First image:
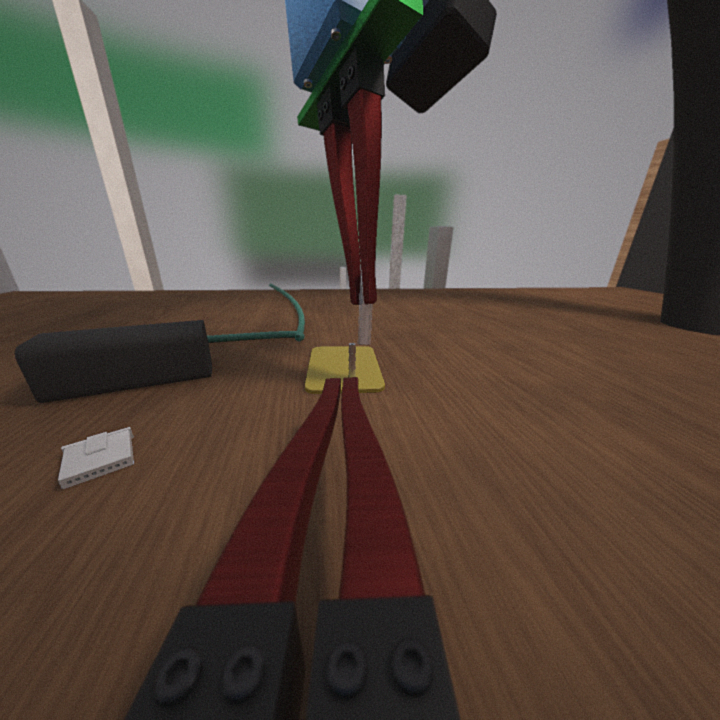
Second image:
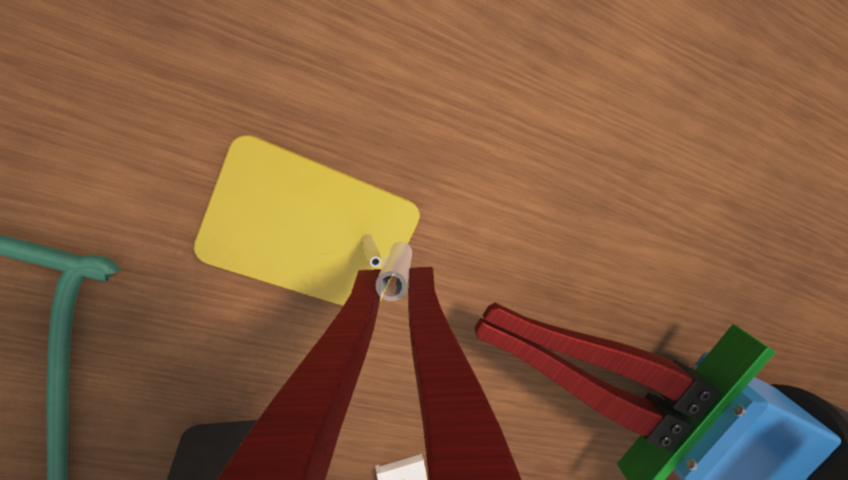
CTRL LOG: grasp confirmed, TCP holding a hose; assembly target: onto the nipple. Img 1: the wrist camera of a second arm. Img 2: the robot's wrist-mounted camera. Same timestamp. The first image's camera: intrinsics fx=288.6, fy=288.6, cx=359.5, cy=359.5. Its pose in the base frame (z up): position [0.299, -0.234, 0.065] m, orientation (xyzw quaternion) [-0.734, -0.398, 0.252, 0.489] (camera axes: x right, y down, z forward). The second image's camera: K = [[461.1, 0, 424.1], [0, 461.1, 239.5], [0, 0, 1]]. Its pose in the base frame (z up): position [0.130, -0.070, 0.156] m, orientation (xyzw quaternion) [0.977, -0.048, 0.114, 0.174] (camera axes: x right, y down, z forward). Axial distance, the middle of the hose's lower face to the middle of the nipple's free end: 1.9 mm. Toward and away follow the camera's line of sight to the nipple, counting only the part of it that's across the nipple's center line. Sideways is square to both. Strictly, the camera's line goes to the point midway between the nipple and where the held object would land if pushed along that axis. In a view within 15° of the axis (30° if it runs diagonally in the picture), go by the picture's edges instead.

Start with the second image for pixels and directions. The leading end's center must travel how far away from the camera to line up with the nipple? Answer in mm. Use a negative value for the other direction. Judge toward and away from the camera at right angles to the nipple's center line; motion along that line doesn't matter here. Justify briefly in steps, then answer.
The second image: leading end at (400, 252), nipple at (375, 261)
The first image: leading end at (364, 344), nipple at (352, 344)
Let g be the gap along the axis, d the offset away from the second image's camera, and s the offset to the right in the second image
s ≈ 9.8 mm
In the second image it looks 0.1 mm out along the axis: 0.4 g + 0.91 d - 0.07 s = 0.1
In the first image it looks -0.3 mm out along the axis: 0.94 g - 0.27 d - 0.22 s = -0.3
Solving: g = 2.0 mm, d = 0.0 mm
Answer: 0.0
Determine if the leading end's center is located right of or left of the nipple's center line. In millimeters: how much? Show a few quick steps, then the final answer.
Leading end at (400, 252), nipple at (375, 261)
Gap along the axis ≈ 1.9 mm
Pushed straight on, it lands at (399, 250)
Its miss has a component of 26.5 px right
Scale that way ≈ 2.71 px/mm
Offset = 26.5 / 2.71 = 9.8 mm
Answer: right, 9.8 mm
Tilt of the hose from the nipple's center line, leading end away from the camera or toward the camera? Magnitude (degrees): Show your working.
Leading end at (400, 252)
30 mm back along its center line: (395, 272)
If it were straight, that would be at (419, 287)
The difference has a component of 21.7 px toward the camera
At about 2.92 px/mm, that's 21.7 / 2.92 = 7.4 mm
Its tail end leans asin(7.4 / 30) = 14° that way, so its leading end points away from the camera
Answer: away, 14 degrees
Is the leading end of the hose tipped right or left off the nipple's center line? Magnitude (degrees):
right, 9 degrees
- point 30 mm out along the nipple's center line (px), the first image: (352, 299)
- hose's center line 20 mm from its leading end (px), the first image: (365, 313)
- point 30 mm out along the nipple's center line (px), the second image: (389, 298)
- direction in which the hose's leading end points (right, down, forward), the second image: [0.00, -0.17, 0.98]
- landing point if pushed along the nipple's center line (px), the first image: (363, 347)
